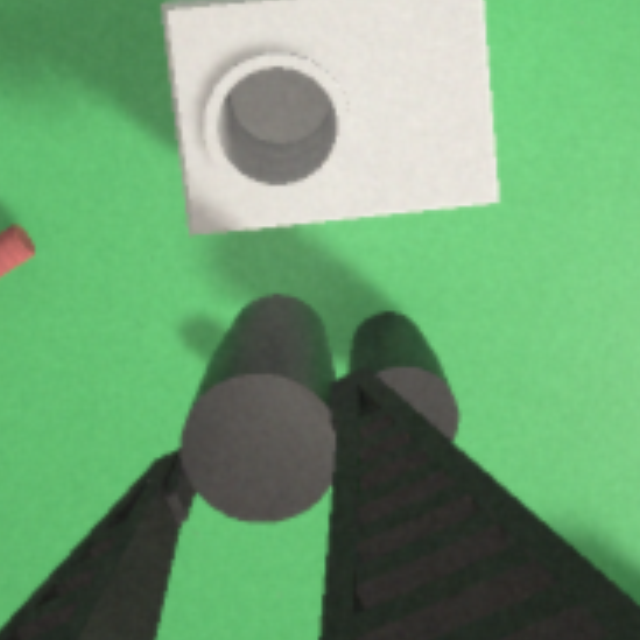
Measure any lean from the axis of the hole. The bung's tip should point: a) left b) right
a
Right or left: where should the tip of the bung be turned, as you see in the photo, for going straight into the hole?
left
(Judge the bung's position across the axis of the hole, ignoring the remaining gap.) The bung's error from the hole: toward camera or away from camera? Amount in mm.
Away from camera, 41.2 mm.
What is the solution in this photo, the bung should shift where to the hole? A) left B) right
A
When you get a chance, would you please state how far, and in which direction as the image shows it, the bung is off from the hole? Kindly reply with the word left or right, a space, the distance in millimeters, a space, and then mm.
right 3.0 mm
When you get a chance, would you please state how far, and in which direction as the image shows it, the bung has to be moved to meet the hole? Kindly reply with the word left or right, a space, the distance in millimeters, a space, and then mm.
left 3.0 mm
